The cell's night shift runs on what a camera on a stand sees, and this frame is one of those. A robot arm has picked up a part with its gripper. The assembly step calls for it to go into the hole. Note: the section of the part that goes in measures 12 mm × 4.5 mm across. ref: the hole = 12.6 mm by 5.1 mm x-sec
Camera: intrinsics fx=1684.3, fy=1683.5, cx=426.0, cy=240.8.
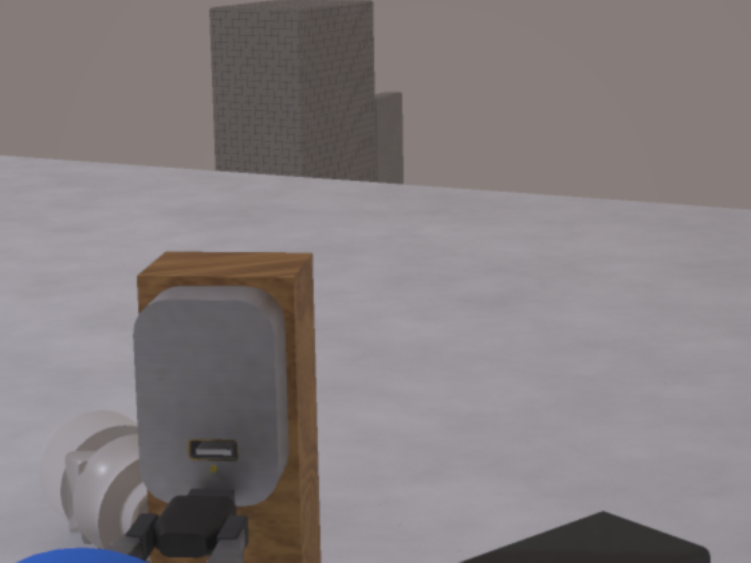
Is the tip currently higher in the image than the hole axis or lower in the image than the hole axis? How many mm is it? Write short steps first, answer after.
Tip at (213, 496), hole at (212, 449)
Gap along the axis ≈ 2.2 mm
Pushed straight in, it lands at (215, 493)
Its miss has a component of 43.6 px toward the bottom of the picture
Scale that way ≈ 3.51 px/mm
Offset = 43.6 / 3.51 = 12.4 mm
=> 12.4 mm lower
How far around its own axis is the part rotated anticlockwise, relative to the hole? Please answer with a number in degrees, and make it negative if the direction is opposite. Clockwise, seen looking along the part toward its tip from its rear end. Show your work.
Across its tip, its midline runs from (191, 496) to (235, 496)
Matched to the hole, that would run from (191, 496) to (235, 496)
So it's rolled about 0°
=> 0
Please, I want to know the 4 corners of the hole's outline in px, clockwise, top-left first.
(189, 440), (235, 441), (236, 459), (190, 458)
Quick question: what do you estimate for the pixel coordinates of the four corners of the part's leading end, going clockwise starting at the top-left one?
(191, 488), (234, 489), (235, 504), (191, 503)
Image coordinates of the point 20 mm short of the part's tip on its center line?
(196, 523)
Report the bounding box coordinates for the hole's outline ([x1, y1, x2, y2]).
[189, 440, 236, 459]
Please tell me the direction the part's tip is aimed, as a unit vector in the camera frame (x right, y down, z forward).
[0.10, -0.20, 0.97]
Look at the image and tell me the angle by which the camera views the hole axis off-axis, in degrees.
23
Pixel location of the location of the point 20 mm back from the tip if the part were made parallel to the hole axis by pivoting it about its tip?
(196, 523)
